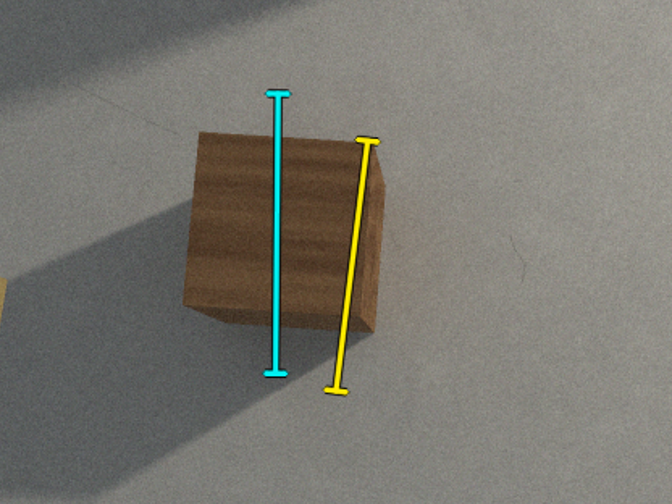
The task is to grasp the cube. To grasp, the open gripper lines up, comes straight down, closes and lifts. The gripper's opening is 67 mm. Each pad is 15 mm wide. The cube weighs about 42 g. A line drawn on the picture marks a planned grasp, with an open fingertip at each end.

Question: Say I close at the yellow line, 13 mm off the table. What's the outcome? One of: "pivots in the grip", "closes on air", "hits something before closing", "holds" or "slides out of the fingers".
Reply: holds
